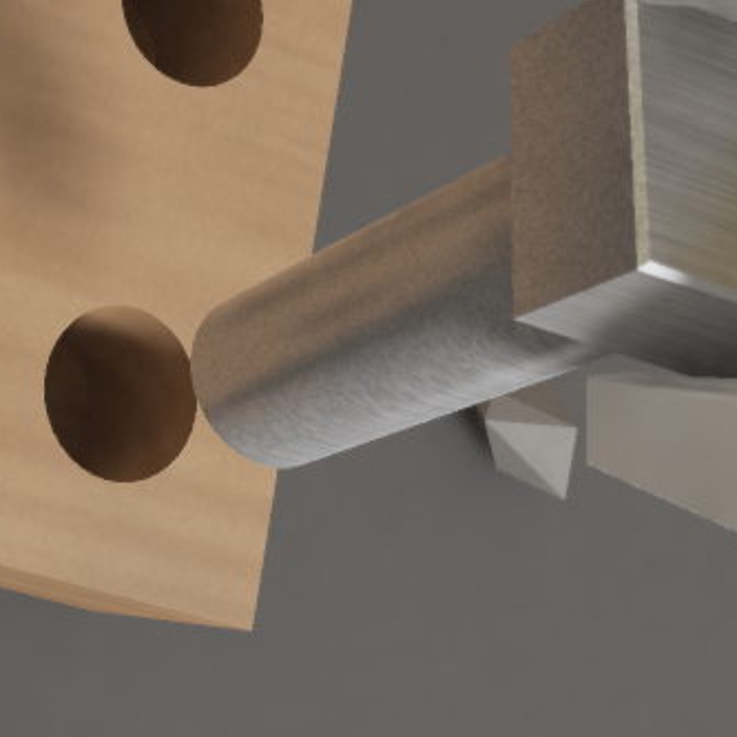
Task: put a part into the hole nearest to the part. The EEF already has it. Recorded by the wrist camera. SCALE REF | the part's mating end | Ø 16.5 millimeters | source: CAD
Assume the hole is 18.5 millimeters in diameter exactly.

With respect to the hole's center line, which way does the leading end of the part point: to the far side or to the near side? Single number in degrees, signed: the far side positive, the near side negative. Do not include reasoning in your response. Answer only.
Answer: -1
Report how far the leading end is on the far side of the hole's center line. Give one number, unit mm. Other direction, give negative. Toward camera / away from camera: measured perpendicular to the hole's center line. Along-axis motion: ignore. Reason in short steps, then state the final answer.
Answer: Leading end at (267, 380), hole at (121, 393)
Gap along the axis ≈ 22.5 mm
Pushed straight in, it lands at (138, 392)
Its miss has a component of 16.1 px to the far side
Scale that way ≈ 8.23 px/mm
Offset = 16.1 / 8.23 = 2.0 mm
Final answer: 2.0
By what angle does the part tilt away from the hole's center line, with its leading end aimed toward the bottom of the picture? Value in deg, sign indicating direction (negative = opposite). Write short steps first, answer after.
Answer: Leading end at (267, 380)
50 mm back along its center line: (695, 193)
If it were straight, that would be at (722, 335)
The difference has a component of 144.7 px toward the top of the picture
At about 15.05 px/mm, that's 144.7 / 15.05 = 9.6 mm
Its back end leans asin(9.6 / 50) = 11° that way, so its leading end points toward the bottom of the picture
Final answer: 11
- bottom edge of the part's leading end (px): (289, 467)
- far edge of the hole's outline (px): (196, 385)
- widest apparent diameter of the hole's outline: 178 px
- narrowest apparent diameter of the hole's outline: 152 px
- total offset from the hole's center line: 2.0 mm
